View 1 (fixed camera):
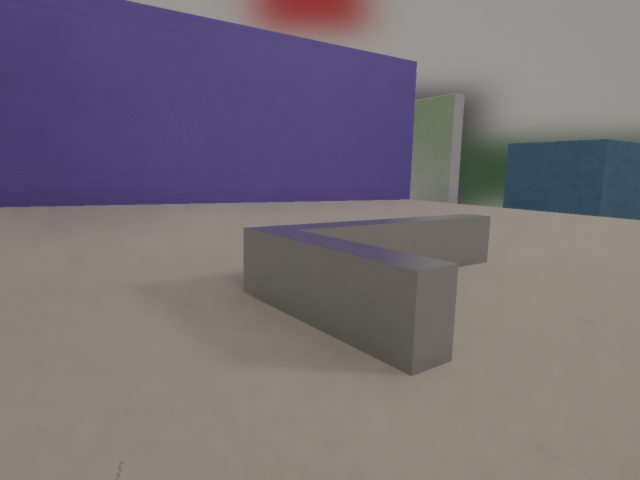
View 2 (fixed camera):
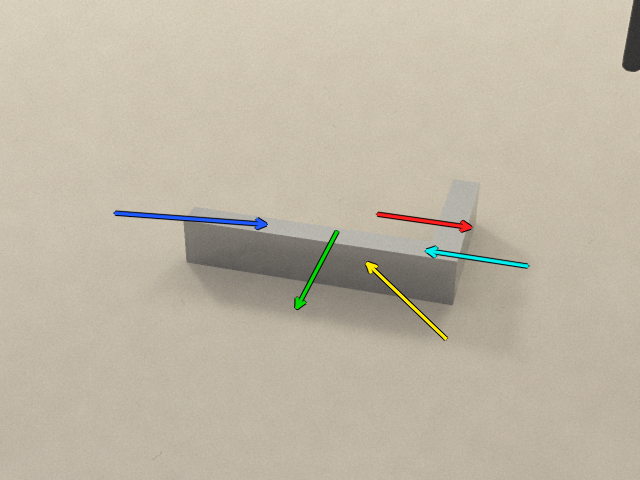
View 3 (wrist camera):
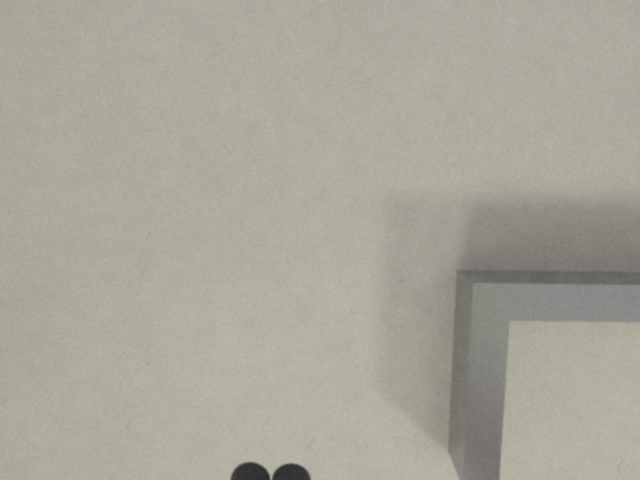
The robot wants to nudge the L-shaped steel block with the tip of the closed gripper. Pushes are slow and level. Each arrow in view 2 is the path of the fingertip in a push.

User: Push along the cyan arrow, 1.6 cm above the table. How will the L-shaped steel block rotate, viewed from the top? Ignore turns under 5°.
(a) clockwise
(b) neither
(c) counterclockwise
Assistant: b
